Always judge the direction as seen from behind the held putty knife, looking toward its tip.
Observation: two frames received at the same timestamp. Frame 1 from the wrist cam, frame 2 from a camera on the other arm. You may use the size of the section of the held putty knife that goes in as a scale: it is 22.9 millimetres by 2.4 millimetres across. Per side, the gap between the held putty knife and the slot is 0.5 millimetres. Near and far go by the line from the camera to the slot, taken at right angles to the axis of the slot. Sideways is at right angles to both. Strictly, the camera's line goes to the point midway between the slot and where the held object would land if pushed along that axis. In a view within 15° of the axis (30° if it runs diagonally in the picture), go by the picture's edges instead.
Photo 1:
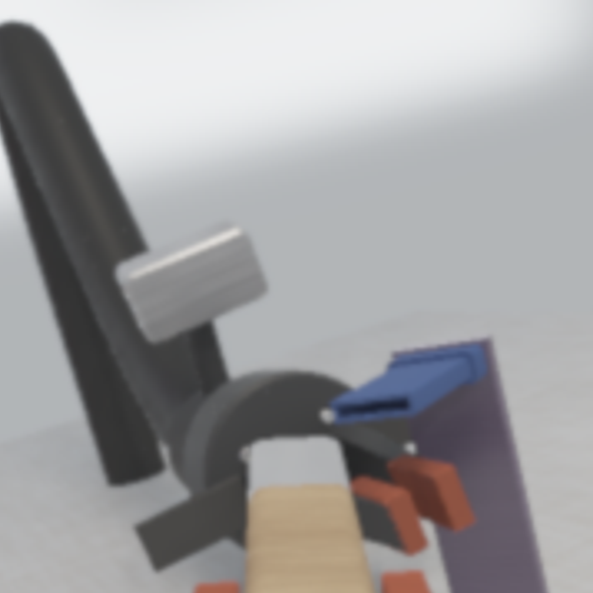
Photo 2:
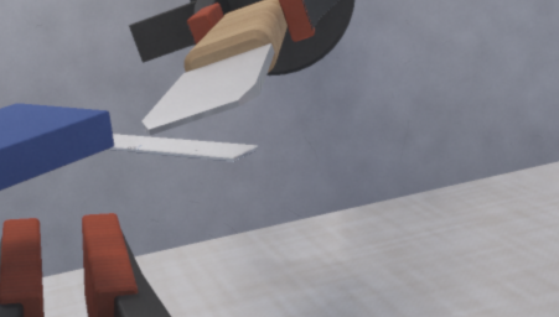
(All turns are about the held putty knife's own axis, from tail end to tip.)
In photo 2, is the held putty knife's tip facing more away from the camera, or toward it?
toward
